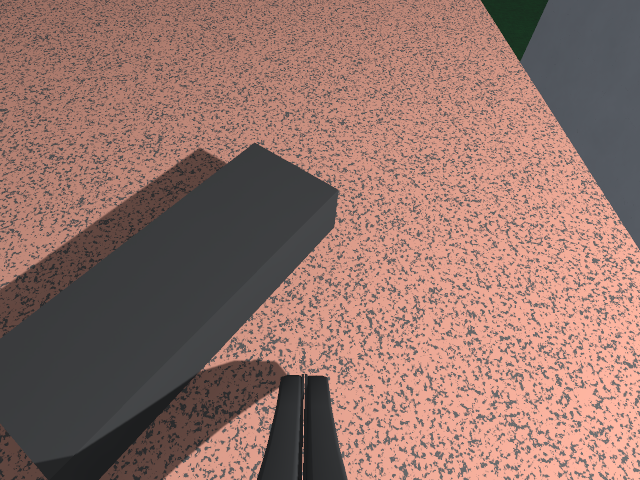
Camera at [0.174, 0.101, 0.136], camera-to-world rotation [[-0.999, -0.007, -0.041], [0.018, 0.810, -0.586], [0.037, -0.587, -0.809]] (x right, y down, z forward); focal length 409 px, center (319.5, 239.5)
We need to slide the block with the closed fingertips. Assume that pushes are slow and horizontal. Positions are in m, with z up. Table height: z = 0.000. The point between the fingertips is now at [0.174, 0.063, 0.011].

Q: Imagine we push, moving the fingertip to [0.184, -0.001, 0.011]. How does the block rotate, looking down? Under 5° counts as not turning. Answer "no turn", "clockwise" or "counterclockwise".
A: counterclockwise

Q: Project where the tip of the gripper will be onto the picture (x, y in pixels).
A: [278, 217]
